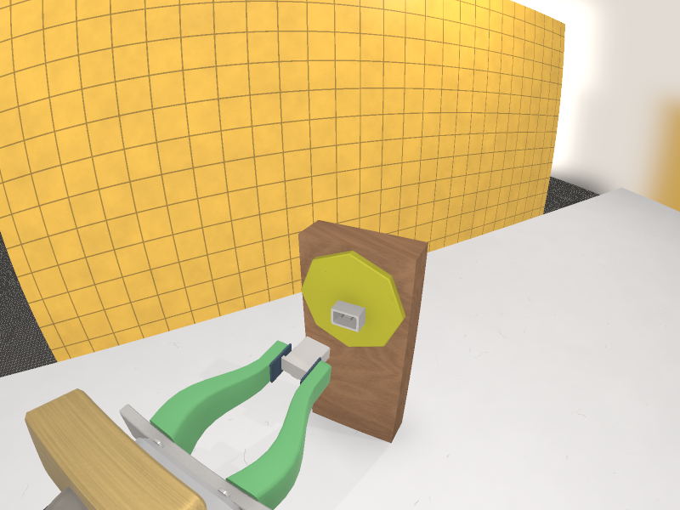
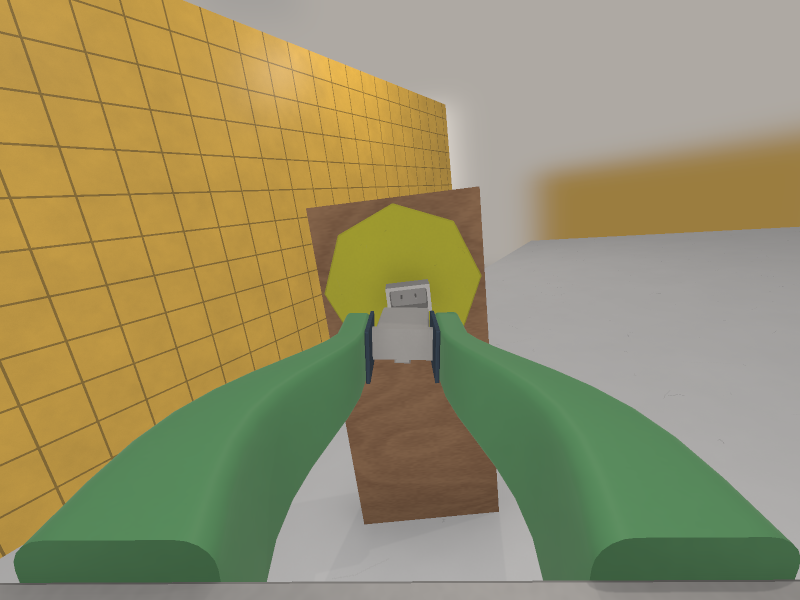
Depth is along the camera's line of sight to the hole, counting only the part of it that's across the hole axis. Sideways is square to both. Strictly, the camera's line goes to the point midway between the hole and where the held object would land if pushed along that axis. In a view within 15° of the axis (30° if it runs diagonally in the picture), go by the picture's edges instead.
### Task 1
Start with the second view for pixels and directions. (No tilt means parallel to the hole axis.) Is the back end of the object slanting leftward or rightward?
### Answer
It slants leftward.
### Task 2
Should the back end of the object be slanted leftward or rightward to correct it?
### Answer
It should be slanted rightward.
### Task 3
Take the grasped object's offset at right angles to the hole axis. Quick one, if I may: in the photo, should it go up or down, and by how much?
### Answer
Down, 0.7 mm
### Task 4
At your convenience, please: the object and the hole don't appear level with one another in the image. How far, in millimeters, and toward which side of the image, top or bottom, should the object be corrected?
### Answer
Toward the bottom, 0.7 mm
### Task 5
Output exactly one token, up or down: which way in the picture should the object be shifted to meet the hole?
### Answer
down
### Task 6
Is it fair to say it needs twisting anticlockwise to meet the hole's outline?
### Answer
Yes
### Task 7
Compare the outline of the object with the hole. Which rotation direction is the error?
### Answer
Clockwise
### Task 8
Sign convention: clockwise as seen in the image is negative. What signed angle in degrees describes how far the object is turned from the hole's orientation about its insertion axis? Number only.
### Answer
-6
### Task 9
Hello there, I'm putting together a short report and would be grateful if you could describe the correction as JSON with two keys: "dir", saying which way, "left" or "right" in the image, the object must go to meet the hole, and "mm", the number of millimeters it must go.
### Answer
{"dir": "right", "mm": 1.6}
